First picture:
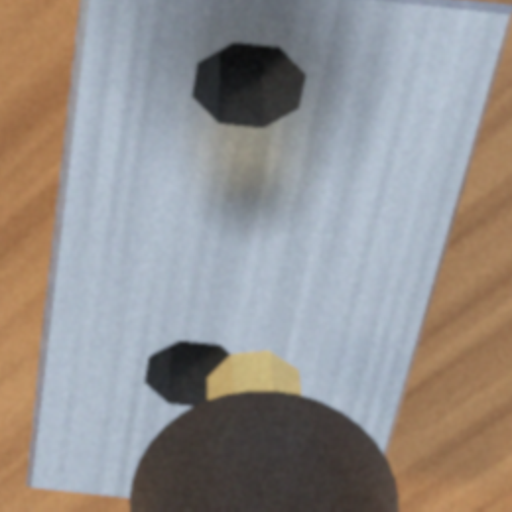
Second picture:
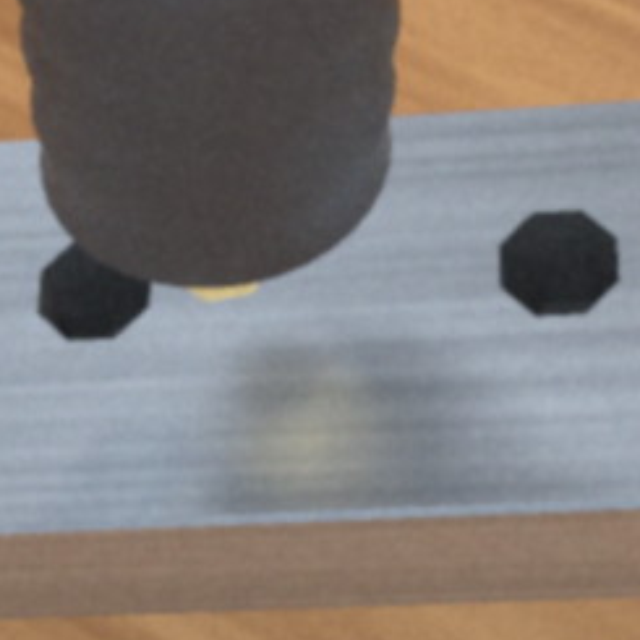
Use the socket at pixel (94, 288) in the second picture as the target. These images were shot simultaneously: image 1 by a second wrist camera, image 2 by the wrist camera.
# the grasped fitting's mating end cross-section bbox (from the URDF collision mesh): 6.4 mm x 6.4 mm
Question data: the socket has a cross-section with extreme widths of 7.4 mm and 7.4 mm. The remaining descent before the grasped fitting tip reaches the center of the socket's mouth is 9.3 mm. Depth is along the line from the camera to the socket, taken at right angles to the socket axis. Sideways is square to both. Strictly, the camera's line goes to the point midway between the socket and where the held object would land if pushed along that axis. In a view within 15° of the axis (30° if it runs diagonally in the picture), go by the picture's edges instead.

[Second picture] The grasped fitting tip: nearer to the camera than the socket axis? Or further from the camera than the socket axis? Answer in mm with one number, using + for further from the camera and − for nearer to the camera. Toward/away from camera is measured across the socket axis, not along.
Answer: -7
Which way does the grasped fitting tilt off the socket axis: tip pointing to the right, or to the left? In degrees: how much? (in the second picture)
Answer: left, 9°
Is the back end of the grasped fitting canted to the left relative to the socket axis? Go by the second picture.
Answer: no
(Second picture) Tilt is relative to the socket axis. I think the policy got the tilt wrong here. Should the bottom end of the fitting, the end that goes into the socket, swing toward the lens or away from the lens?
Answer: toward
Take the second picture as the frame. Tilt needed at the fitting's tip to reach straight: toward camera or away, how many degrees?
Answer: Toward, 4°
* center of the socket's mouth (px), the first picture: (194, 374)
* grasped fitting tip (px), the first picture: (254, 386)
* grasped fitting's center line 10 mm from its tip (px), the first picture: (261, 484)
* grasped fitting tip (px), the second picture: (219, 253)
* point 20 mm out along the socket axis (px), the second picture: (18, 127)
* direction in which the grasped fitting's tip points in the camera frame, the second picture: [0.02, 0.54, 0.84]
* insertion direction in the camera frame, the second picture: [0.18, 0.55, 0.82]
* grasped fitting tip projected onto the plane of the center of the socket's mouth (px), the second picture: (246, 324)
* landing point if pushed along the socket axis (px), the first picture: (253, 289)
